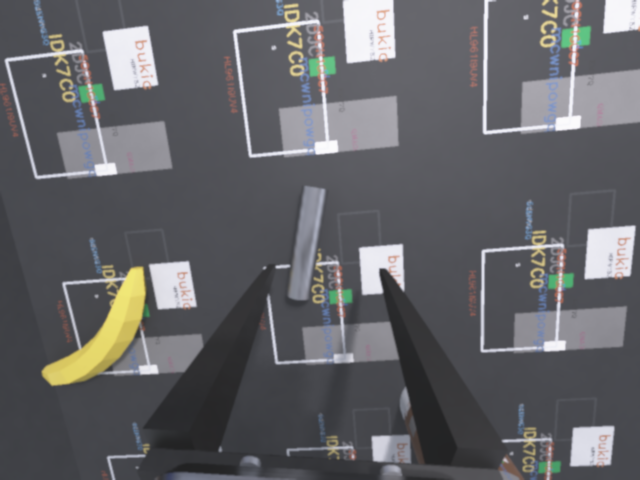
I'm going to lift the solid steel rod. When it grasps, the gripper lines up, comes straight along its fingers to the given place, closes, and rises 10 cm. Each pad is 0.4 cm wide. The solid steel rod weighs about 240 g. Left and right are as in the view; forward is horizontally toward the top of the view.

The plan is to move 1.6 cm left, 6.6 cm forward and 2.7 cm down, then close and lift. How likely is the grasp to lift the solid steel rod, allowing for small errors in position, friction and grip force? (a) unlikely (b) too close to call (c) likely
a

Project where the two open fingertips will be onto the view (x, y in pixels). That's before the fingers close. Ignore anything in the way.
(259, 169) and (353, 171)
